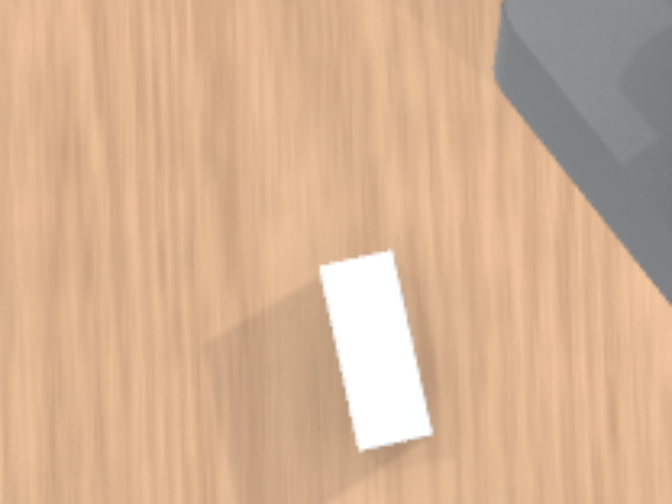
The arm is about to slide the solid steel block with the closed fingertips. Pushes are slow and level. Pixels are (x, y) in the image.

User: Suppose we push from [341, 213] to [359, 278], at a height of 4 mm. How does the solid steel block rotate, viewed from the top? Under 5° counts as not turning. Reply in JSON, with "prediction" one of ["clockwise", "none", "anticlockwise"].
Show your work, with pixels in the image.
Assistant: In the image, it goes mostly down.
The center of mass is at [376, 351].
The push's line passes through the center of mass.
Pushing down, through the center of mass, slides it with almost no turn.
Answer: {"prediction": "none"}
